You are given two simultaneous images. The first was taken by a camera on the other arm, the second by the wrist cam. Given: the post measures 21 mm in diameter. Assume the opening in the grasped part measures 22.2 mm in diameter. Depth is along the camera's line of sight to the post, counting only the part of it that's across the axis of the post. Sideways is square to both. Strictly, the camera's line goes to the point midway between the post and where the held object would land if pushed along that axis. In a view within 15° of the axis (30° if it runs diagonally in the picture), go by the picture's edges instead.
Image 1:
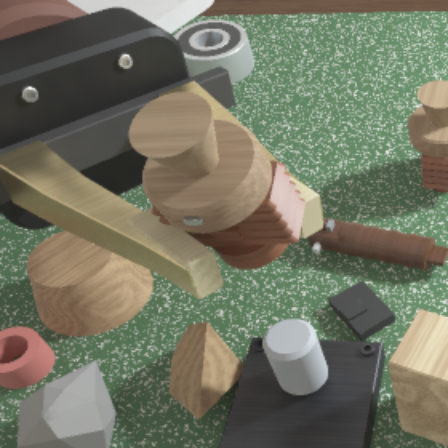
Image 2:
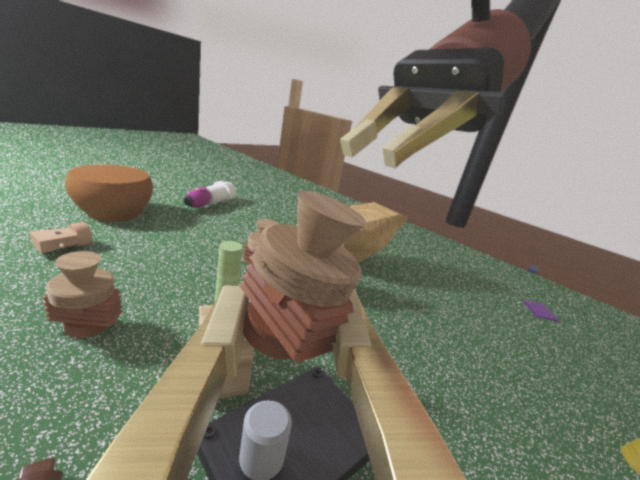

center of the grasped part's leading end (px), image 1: (254, 237)
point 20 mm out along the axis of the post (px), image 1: (275, 303)
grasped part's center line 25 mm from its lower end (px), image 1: (218, 189)
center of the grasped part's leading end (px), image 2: (276, 332)
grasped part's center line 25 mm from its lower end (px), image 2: (300, 277)
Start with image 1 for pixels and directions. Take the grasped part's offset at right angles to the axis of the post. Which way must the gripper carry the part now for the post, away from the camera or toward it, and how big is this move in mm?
Toward the camera, 3 mm.
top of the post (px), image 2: (268, 418)
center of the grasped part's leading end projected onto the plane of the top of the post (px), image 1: (290, 328)
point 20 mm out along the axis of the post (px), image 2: (274, 386)
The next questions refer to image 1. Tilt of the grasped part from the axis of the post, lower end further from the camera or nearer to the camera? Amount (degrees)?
further, 6°
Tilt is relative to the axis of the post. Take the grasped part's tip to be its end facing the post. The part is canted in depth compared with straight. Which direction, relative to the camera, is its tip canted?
Away from the camera
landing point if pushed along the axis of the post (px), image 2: (261, 422)
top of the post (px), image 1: (288, 336)
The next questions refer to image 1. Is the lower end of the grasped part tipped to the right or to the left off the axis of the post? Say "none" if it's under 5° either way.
right
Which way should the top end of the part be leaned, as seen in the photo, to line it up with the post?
Right
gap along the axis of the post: 50 mm
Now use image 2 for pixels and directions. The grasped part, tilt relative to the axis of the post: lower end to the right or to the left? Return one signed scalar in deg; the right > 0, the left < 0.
-12
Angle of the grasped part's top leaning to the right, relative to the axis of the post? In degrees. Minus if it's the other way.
+12
